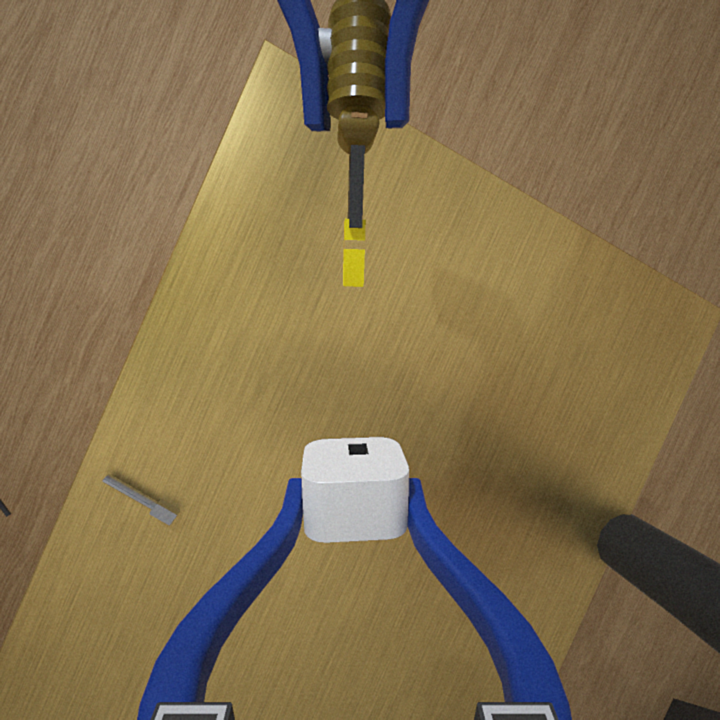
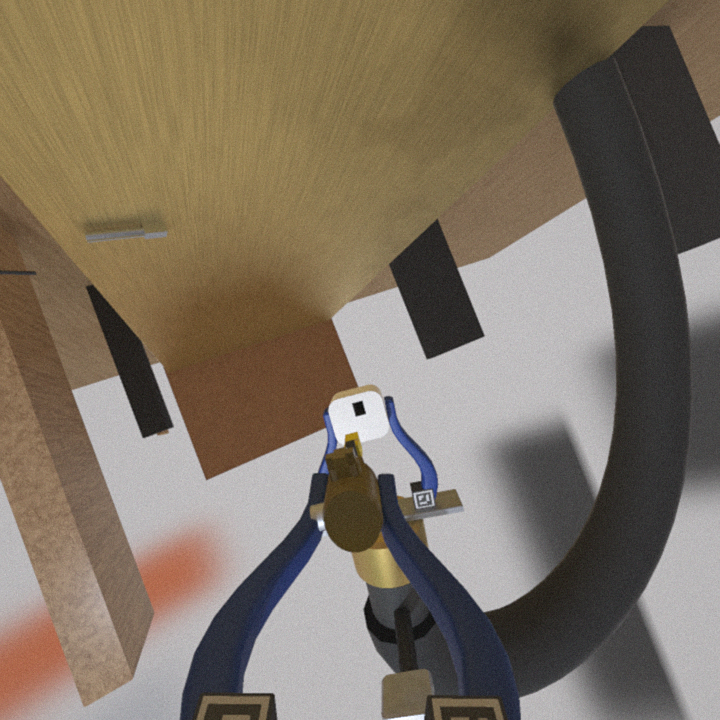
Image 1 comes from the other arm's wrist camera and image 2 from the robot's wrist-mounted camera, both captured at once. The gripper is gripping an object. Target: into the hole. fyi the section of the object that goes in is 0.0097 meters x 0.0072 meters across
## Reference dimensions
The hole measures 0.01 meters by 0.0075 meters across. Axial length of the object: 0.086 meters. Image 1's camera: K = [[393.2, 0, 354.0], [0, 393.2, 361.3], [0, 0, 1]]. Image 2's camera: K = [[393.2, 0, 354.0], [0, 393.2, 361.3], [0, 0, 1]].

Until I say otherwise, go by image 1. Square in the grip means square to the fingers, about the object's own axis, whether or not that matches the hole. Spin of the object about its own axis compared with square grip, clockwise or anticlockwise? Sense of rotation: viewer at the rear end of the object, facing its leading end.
Anticlockwise
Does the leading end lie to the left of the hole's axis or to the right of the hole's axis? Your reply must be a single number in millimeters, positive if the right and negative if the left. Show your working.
Leading end at [352, 286], hole at [358, 449]
Gap along the axis ≈ 66.6 mm
Pushed straight in, it lands at [354, 449]
Its miss has a component of 3.5 px to the left
Scale that way ≈ 2.41 px/mm
Offset = 3.5 / 2.41 = 1.5 mm
Answer: -1.5
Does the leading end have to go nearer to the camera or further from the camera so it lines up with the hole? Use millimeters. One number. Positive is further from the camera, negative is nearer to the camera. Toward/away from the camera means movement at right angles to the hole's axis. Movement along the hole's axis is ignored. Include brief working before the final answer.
Image 1: leading end at [352, 286], hole at [358, 449]
Image 2: leading end at [353, 440], hole at [359, 408]
Let g be the gap along the axis, d the offset away from image 1's camera, and s the offset to the right in image 1
s ≈ -1.4 mm
In image 1 it looks 59.4 mm out along the axis: 0.9 g + 0.44 d = 59.4
In image 2 it looks 18.0 mm out along the axis: 0.26 g - 0.92 d - 0.29 s = 18.0
Solving: g = 66.2 mm, d = -0.4 mm
Answer: 0.4
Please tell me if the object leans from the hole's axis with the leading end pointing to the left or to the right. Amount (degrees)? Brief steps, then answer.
Leading end at [352, 286]
50 mm back along its center line: [357, 138]
If it were straight, that would be at [351, 138]
The difference has a component of 5.6 px to the right
At about 2.91 px/mm, that's 5.6 / 2.91 = 1.9 mm
Its rear end leans asin(1.9 / 50) = 2° that way, so its leading end points to the left
Answer: 2° left
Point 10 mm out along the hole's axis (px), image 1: [357, 426]
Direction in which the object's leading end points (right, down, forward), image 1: [-0.03, 0.97, 0.23]
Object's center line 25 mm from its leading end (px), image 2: [353, 457]
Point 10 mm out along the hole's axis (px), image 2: [358, 412]
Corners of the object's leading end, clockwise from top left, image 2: [345, 434], [357, 431], [361, 446], [349, 450]
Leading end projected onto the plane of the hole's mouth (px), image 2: [357, 409]
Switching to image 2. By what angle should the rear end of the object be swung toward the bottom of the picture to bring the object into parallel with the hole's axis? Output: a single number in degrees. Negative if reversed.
1
